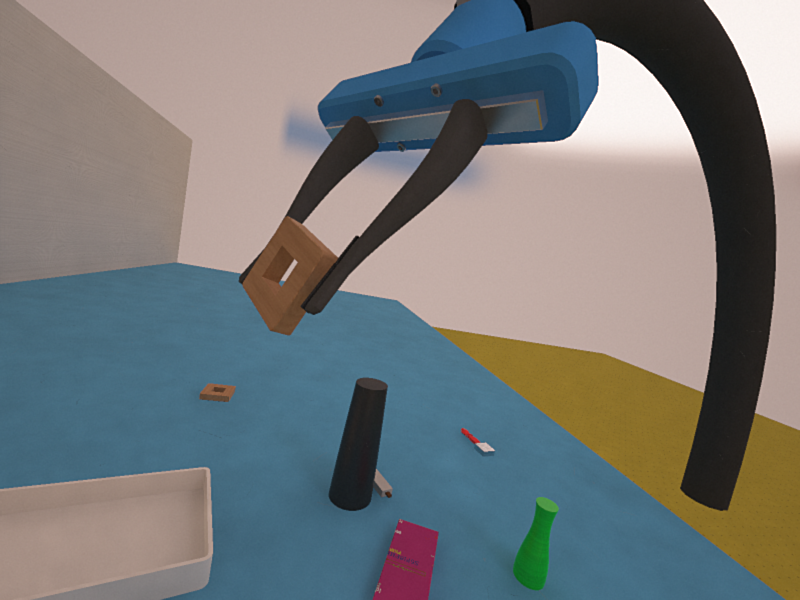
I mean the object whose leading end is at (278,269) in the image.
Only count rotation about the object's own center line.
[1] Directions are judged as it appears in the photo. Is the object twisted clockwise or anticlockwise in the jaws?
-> clockwise
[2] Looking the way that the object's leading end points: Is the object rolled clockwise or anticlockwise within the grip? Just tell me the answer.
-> anticlockwise
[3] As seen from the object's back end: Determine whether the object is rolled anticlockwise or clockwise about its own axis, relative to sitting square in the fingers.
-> anticlockwise
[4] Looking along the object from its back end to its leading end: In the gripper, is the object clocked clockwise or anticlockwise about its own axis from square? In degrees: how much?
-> anticlockwise, 19°
